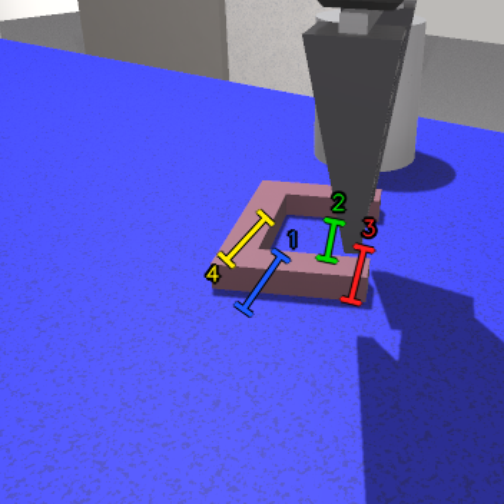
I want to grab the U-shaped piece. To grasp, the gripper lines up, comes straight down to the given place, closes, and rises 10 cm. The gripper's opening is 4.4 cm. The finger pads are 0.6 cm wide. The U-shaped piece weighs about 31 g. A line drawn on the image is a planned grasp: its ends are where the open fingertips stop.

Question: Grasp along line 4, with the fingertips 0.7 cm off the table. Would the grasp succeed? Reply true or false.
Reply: false
